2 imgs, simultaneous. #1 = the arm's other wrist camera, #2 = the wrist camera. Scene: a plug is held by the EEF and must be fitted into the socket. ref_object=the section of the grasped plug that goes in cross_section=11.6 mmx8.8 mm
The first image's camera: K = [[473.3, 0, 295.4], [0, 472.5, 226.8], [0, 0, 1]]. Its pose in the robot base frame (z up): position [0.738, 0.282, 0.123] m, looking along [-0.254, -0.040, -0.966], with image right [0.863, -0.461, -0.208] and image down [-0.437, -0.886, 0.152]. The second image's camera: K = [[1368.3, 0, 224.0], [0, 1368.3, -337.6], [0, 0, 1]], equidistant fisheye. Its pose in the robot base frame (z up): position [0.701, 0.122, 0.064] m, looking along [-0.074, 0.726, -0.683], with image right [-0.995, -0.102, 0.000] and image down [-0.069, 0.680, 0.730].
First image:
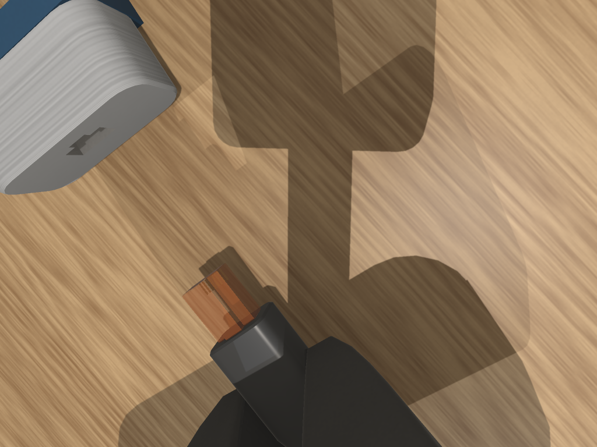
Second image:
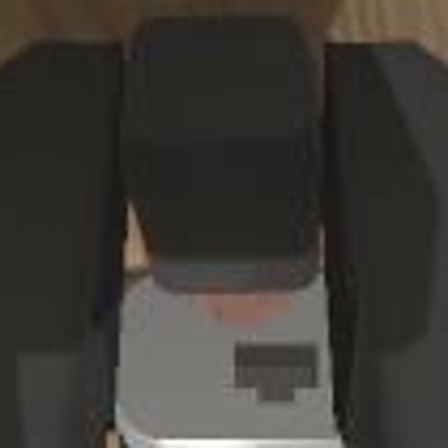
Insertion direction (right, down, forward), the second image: [0.00, 0.68, 0.73]
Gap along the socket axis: 44 mm
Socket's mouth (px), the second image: (276, 365)
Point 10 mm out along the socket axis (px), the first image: (113, 175)
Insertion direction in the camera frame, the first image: [-0.55, -0.84, -0.01]
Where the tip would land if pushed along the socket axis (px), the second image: (237, 371)
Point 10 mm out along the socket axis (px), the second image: (278, 349)
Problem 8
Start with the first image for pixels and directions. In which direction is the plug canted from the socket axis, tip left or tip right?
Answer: Left
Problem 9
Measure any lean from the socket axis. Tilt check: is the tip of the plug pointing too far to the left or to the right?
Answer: left
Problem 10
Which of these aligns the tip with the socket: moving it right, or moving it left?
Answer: Left
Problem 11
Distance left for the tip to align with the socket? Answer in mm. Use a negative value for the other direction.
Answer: 4
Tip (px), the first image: (203, 279)
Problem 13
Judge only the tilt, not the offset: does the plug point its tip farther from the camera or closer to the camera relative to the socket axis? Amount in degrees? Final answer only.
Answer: 2° closer
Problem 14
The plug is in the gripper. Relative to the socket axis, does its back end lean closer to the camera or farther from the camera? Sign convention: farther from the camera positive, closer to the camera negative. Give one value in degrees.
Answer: 2
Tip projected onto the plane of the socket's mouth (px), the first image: (104, 128)
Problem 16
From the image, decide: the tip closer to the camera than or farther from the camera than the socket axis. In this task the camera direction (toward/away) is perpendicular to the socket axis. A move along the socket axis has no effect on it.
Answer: Closer
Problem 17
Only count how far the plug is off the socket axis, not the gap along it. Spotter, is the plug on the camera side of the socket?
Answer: Yes
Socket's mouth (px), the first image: (91, 141)
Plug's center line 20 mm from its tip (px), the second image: (232, 214)
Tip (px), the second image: (241, 283)
